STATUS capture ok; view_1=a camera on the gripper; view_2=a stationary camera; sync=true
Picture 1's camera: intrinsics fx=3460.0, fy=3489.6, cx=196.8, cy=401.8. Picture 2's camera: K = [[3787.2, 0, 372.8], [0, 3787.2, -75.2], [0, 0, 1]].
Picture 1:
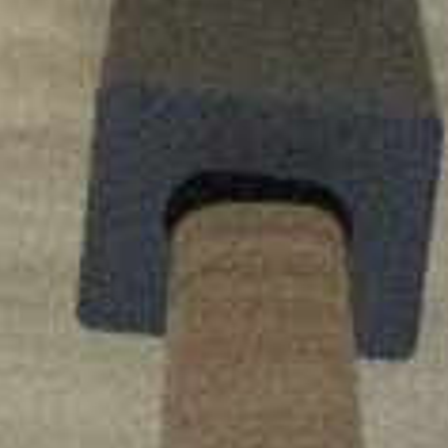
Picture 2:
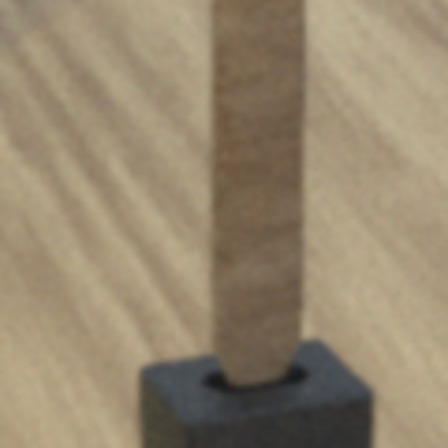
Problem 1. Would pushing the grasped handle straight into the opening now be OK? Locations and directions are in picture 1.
Not yet. Twist the grasped handle 7° clockwise, as seen from its rear end. Then guide it straight in.
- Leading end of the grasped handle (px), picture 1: (258, 226)
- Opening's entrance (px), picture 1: (258, 225)
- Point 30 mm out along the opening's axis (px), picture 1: (259, 401)
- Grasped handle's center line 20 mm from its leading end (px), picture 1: (260, 336)
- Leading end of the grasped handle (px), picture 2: (256, 376)
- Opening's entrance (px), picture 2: (256, 377)
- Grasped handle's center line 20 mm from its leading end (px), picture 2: (257, 185)
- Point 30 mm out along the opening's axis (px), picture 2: (257, 89)
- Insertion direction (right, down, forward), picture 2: [-0.01, 0.96, 0.30]
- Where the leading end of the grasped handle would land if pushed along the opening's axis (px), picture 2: (256, 377)
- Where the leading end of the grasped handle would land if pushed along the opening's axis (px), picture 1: (258, 225)
